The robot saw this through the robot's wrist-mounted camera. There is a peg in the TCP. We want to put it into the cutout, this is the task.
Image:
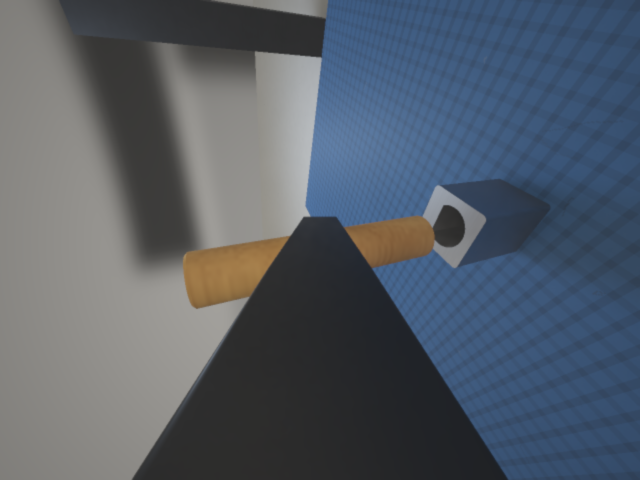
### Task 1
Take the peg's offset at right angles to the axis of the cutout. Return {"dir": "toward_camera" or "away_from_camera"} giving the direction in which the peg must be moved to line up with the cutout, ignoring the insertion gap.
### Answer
{"dir": "away_from_camera"}
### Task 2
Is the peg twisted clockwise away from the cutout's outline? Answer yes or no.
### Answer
No
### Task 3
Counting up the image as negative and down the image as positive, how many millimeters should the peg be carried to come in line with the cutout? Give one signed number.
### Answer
-3 mm
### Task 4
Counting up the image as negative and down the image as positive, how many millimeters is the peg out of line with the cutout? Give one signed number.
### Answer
+3 mm
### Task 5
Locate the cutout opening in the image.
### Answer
(445, 226)
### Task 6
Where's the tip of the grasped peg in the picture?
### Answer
(420, 235)
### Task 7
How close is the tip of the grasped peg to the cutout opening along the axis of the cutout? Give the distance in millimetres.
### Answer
24 mm
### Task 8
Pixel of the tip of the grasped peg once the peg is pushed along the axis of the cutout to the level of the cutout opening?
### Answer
(452, 229)
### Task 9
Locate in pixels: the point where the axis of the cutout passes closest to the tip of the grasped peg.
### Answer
(414, 232)
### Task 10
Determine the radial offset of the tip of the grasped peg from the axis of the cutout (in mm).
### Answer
5 mm
